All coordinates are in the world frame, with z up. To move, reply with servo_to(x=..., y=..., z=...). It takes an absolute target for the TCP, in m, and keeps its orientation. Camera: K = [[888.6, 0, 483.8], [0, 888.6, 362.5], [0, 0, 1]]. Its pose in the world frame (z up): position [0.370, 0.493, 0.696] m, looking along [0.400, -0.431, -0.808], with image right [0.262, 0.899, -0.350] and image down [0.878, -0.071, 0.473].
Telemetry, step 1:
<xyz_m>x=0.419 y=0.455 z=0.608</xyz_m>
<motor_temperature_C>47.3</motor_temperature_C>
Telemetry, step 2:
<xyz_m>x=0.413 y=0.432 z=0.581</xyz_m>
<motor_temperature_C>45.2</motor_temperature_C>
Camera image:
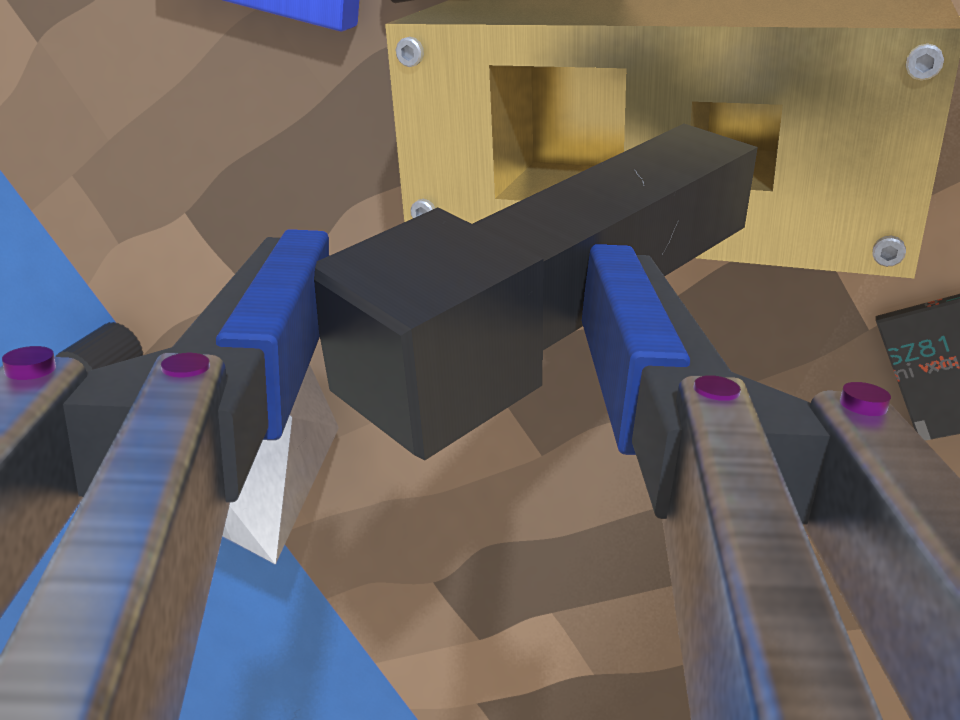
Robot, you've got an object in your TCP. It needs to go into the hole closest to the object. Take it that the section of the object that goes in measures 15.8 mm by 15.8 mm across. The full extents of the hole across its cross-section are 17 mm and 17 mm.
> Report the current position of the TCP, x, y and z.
x=0.413 y=0.432 z=0.581

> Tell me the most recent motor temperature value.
45.2 C

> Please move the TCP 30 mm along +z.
servo_to(x=0.413, y=0.432, z=0.611)

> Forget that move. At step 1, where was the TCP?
x=0.419 y=0.455 z=0.608

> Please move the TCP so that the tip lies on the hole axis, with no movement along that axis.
servo_to(x=0.412, y=0.433, z=0.581)
